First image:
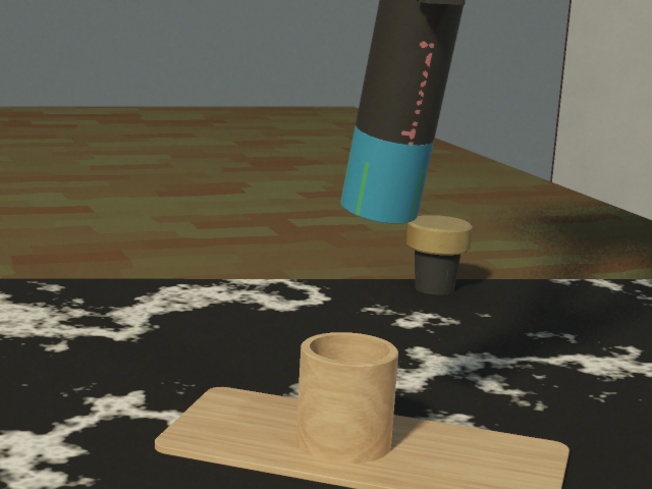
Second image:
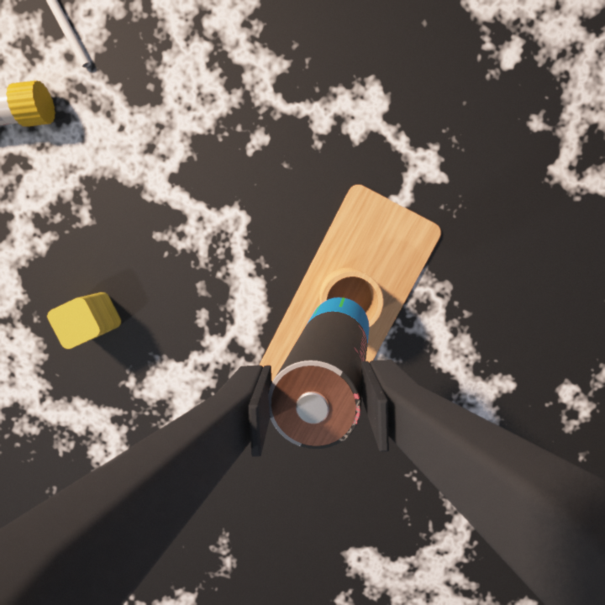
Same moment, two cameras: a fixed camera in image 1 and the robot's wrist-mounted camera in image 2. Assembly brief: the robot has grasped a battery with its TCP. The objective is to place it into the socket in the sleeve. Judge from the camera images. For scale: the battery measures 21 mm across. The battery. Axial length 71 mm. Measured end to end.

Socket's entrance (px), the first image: (349, 347)
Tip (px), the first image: (378, 209)
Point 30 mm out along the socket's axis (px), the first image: (356, 245)
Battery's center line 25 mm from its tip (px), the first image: (397, 120)
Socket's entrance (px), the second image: (352, 302)
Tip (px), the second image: (339, 326)
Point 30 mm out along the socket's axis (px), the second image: (358, 311)
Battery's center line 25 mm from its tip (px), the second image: (332, 346)
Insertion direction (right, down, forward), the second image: [0.02, -0.12, 0.99]
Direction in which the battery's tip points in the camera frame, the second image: [0.16, -0.21, 0.97]
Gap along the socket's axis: 42.2 mm
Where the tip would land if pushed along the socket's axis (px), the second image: (334, 310)
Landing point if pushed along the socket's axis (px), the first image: (368, 357)
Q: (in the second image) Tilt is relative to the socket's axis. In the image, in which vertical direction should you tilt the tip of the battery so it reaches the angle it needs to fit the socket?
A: Down
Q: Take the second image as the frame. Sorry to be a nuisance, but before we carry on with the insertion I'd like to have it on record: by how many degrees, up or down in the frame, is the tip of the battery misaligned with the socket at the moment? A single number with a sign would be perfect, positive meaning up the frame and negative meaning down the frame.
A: +5°
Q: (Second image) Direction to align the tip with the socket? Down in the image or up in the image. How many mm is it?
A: Up, 3.6 mm
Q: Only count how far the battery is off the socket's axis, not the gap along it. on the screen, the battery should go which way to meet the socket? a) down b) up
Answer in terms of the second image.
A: b
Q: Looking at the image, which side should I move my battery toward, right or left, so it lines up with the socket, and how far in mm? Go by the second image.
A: Right, 7.8 mm
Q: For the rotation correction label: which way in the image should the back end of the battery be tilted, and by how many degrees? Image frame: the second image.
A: Right, 8°
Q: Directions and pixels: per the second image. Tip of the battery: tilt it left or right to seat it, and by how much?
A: Left by 8°
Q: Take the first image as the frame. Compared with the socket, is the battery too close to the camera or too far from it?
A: Too close
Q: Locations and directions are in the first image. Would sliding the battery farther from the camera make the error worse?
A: No
